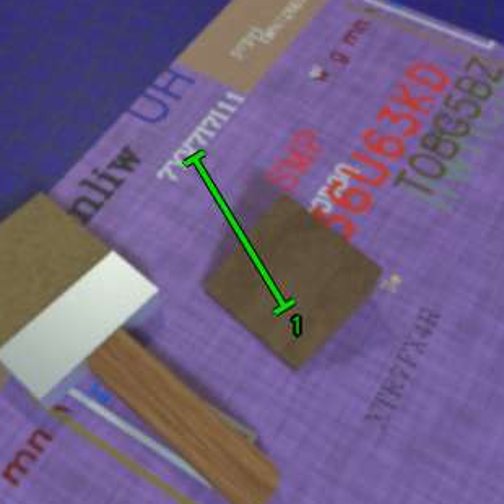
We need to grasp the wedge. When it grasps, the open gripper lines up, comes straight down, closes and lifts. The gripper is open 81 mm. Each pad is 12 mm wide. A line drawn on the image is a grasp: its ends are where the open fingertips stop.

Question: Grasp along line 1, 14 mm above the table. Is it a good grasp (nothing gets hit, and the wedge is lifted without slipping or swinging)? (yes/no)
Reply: no
